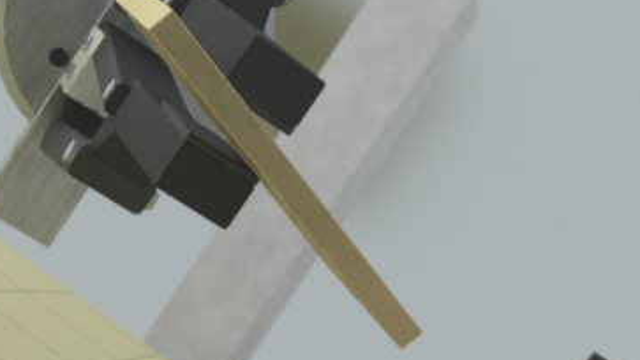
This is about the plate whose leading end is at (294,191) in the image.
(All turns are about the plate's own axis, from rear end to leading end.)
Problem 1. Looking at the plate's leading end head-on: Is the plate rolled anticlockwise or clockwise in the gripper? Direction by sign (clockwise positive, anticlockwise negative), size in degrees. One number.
17
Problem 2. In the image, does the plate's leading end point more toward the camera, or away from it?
toward
